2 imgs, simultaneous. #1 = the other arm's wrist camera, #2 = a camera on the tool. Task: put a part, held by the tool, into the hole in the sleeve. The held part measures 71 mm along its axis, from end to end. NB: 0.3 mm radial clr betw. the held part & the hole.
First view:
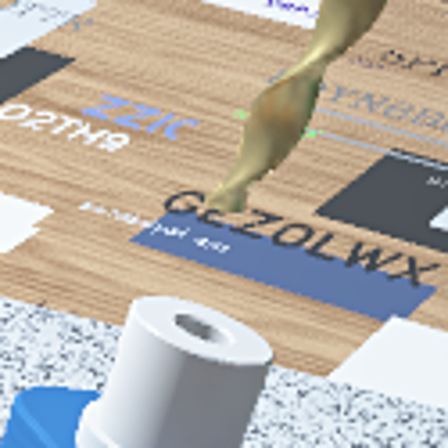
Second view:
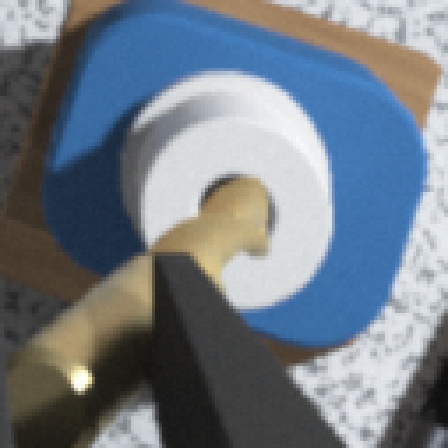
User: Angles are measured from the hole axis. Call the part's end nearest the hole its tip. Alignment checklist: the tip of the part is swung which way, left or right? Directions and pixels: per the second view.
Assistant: right

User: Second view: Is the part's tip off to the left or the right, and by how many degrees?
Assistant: The right, 16°

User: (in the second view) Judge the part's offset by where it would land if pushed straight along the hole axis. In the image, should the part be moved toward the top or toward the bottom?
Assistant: Bottom

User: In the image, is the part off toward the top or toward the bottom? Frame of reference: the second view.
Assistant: Top

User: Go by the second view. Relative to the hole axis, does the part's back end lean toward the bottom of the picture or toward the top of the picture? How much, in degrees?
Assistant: 1° up

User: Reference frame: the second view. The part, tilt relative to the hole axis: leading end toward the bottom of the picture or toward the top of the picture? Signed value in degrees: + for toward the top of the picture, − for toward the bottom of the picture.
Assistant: -1
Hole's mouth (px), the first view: (204, 329)
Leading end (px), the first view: (224, 204)
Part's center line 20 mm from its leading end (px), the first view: (295, 90)
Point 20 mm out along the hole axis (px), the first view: (247, 203)
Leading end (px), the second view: (250, 214)
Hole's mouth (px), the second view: (234, 214)
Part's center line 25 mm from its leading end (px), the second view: (195, 265)
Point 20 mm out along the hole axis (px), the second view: (247, 258)
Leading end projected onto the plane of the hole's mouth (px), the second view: (237, 175)
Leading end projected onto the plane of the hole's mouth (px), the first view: (182, 328)
